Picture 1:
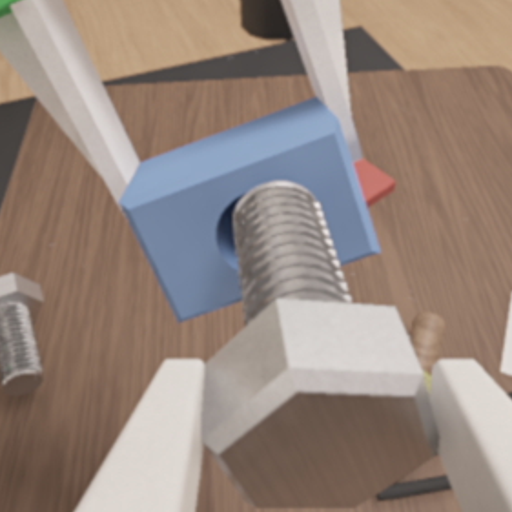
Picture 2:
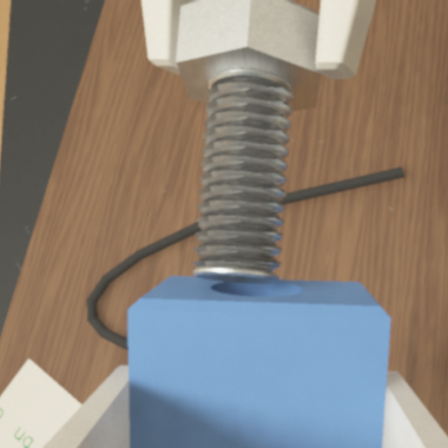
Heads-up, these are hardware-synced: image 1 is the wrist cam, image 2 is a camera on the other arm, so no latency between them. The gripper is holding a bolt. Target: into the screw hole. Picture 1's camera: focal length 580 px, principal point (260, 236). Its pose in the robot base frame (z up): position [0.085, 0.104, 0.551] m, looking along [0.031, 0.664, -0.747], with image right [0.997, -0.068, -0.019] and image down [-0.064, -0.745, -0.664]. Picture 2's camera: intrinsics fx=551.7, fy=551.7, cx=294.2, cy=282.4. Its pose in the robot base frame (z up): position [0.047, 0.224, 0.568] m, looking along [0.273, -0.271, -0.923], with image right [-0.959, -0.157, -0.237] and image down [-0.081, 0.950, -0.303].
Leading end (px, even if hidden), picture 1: (276, 217)
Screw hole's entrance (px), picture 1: (262, 234)
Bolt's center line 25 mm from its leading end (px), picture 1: (292, 292)
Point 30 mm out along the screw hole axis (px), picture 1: (271, 296)
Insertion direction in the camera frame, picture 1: [-0.05, -0.38, 0.93]
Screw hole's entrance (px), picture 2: (257, 287)
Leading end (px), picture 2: (236, 279)
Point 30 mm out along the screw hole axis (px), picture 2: (260, 154)
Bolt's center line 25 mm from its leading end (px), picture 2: (244, 169)
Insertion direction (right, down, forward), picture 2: [-0.04, 0.99, 0.16]
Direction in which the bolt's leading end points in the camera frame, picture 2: [-0.07, 0.99, -0.09]
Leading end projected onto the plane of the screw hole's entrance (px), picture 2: (236, 290)
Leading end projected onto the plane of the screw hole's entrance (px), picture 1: (275, 213)
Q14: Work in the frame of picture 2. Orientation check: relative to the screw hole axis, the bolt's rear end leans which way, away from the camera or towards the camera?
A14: Away
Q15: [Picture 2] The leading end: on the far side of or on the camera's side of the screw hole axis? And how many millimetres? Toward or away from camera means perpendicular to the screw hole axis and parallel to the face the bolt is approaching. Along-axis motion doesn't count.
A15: 3 mm to the camera's side
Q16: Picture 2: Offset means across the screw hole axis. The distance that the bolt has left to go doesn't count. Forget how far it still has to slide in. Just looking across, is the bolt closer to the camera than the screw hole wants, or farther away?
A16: closer
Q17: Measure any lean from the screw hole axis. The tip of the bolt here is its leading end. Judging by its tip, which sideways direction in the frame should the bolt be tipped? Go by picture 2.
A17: Right
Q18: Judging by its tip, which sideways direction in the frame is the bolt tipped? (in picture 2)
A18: Left
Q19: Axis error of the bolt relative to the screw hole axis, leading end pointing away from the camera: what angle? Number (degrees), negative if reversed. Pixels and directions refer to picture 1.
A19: -14.7
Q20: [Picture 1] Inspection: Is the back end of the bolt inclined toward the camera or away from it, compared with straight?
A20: The back end is inclined 14.7° away from the camera.
